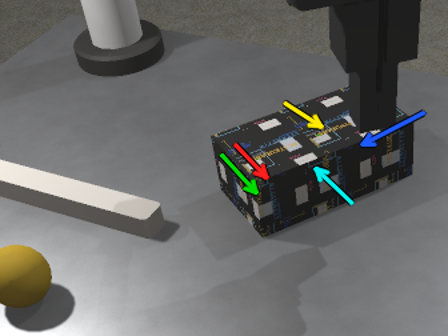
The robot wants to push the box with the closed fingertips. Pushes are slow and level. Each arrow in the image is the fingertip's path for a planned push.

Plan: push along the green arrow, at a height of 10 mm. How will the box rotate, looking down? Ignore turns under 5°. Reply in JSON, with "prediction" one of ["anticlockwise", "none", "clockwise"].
{"prediction": "anticlockwise"}
